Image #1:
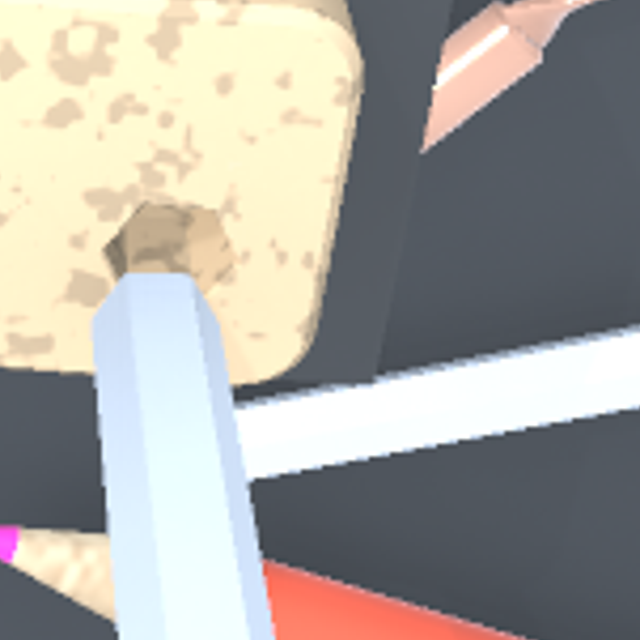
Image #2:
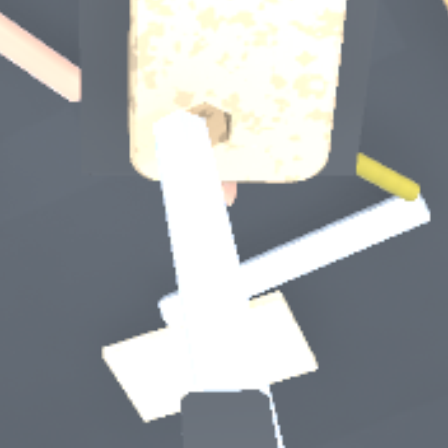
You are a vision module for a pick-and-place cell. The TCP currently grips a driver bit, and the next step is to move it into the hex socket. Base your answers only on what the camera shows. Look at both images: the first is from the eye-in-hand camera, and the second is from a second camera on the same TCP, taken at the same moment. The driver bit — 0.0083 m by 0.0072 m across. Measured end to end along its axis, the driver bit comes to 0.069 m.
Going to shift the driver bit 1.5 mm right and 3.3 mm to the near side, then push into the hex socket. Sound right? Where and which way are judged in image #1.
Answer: Not yet. Tilt the driver bit's back end 3° to the far side, pivoting on its tip. Roll it 4° clockwise, as seen from its back end. Then make that move, and guide it straight in.
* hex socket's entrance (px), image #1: [171, 258]
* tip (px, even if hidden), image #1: [154, 317]
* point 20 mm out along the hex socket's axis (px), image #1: [196, 467]
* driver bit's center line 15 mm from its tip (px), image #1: [173, 463]
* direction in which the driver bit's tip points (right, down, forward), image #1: [0.02, -0.39, 0.92]
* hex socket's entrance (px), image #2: [203, 128]
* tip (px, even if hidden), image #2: [179, 130]
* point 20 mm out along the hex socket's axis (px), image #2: [216, 224]
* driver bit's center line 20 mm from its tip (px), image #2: [199, 228]
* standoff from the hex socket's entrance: 1.6 mm
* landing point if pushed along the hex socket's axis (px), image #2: [178, 124]
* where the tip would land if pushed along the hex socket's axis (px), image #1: [152, 301]

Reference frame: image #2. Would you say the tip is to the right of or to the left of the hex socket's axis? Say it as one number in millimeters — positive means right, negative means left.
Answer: -3.4

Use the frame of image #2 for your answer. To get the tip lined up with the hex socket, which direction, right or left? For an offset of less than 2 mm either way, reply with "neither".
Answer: right
